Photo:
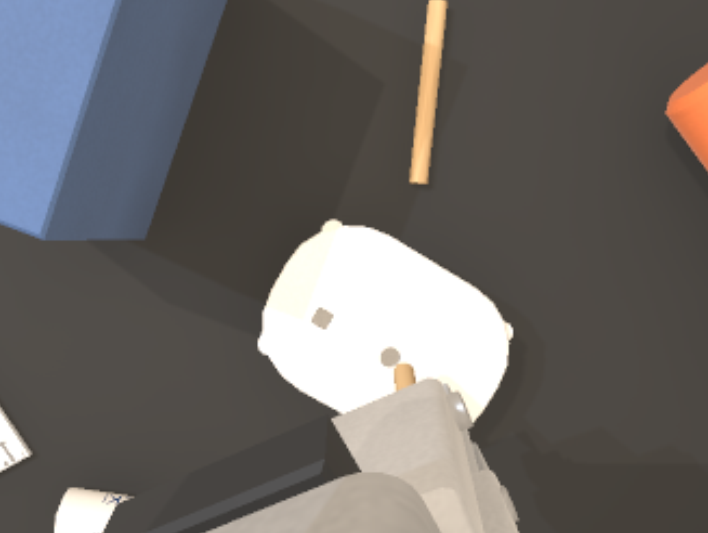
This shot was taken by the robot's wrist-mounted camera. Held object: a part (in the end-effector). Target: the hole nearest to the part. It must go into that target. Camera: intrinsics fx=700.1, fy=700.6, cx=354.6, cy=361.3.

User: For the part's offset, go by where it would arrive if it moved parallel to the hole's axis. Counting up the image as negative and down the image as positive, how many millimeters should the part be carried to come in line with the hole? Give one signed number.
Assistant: -1 mm

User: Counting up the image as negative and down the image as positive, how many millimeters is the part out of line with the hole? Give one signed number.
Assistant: +1 mm

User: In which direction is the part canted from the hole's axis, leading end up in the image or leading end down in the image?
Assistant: Up

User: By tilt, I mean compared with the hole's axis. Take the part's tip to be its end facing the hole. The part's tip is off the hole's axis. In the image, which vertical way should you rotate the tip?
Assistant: Down
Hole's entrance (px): (390, 357)
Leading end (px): (403, 372)
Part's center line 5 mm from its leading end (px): (405, 383)
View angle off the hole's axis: 12.2°
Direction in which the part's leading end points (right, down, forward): [0.00, -0.44, 0.90]

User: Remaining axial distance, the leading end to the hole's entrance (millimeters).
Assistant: Unclear when looking along the axis: roughly 4 to 21 mm. A side view would help.
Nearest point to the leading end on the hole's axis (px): (398, 368)
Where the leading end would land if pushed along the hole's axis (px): (395, 360)
